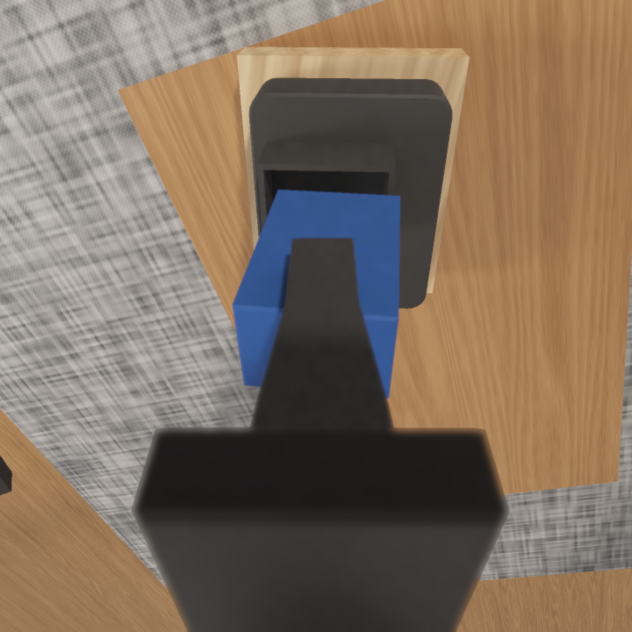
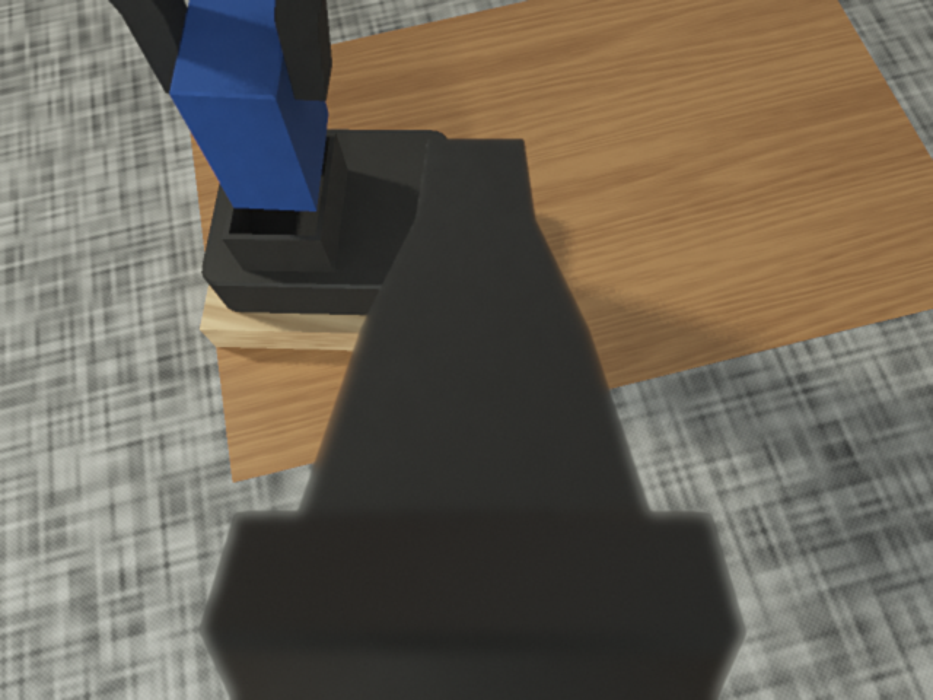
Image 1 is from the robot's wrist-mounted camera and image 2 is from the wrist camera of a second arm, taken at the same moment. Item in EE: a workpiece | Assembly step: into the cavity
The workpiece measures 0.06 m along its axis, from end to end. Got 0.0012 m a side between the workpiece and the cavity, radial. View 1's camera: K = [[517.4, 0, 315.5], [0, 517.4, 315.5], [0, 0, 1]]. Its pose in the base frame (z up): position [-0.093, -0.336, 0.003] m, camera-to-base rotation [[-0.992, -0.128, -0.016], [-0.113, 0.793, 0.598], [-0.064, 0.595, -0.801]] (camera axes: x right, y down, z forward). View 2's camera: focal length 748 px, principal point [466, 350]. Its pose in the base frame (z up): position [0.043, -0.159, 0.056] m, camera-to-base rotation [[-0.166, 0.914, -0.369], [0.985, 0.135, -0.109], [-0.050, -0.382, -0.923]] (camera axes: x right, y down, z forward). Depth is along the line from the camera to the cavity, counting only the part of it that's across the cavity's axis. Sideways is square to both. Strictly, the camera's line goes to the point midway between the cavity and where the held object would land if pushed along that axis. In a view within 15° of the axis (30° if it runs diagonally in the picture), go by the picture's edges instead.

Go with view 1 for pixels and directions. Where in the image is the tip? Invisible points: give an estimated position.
[338, 229]
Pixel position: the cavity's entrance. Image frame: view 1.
[325, 213]
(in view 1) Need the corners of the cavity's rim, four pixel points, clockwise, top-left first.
[263, 169], [389, 172], [382, 253], [268, 250]
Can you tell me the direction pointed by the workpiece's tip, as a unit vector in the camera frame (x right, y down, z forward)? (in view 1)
[0.13, -0.64, 0.76]
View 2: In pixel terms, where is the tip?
[282, 160]
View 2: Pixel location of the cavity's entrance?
[280, 184]
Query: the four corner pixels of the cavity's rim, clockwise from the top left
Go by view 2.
[247, 136], [329, 136], [315, 235], [228, 234]
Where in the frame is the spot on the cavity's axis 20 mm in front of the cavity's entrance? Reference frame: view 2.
[263, 147]
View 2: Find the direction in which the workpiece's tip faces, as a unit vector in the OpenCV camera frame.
[-0.01, 0.32, 0.95]
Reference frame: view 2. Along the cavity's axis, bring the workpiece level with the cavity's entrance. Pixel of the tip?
[288, 173]
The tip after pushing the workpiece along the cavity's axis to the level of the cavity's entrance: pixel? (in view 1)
[338, 220]
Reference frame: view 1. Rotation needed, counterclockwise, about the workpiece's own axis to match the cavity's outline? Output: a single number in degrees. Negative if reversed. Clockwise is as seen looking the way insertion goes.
0.0
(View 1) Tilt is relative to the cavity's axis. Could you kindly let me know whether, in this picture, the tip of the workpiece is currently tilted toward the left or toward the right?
The tip is tilted toward the right.
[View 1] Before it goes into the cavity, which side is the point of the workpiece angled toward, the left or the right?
It's angled toward the right.
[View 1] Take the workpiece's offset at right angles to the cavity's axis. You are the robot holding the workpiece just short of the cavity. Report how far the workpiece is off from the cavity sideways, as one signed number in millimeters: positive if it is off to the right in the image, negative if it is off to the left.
+5 mm
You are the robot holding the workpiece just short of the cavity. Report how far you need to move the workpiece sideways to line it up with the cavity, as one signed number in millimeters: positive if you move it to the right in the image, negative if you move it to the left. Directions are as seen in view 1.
-5 mm
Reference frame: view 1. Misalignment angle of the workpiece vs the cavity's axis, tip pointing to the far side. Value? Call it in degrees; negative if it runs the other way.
-3.9
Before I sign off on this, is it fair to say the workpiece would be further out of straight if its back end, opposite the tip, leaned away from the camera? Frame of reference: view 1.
Yes
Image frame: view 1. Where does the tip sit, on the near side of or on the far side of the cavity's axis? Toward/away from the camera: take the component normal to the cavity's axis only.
far side
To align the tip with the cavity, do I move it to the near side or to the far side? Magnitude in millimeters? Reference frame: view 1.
near side, 2 mm
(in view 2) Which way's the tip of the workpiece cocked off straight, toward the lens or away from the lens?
Away
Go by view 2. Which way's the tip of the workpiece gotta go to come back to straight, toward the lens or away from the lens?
Toward
